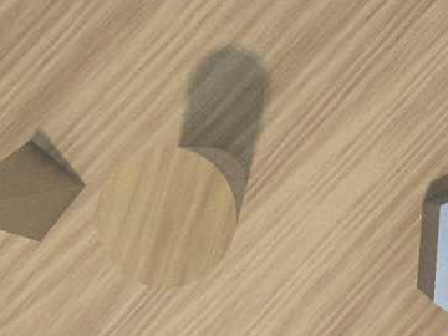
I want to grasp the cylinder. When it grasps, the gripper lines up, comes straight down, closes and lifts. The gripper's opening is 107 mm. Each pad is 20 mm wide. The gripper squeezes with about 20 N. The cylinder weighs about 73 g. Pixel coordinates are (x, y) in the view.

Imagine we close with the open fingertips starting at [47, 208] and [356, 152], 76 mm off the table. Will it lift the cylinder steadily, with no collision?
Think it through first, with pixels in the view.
Way in: clear.
The fingers overlap it by 42 mm from their tips.
Width at the pads: 37 mm
Once gripped, the pads press on it head-on.
Weight: about 73 g
Center of mass: [194, 195], 6 mm horizontally from the middle of where it's gripped
The pads can hold that.
Answer: Yes
